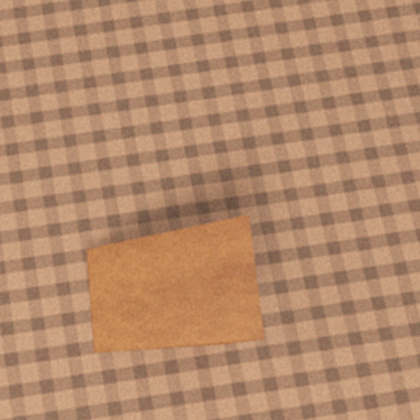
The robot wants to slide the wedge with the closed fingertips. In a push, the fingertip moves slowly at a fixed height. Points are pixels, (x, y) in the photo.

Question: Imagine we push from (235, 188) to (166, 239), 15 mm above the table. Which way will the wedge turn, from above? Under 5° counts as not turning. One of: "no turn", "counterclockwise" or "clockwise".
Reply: counterclockwise

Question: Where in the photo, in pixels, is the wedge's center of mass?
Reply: (181, 290)

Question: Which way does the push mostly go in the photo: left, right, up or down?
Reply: left
